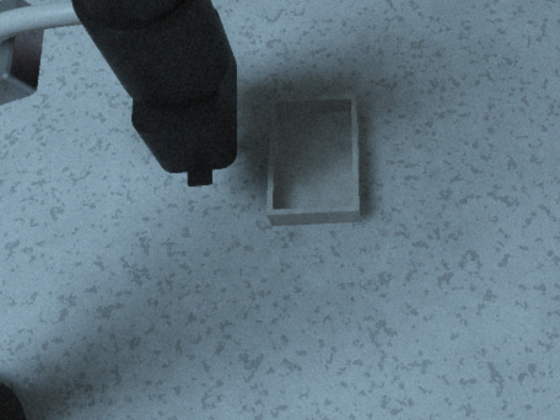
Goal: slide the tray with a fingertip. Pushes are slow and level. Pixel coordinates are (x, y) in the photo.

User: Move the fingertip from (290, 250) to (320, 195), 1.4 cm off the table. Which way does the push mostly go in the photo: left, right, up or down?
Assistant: up

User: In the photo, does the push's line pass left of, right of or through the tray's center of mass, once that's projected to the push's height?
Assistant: Right of it

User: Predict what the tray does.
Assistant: It slides, and turns counterclockwise by about 10° (seen from above).
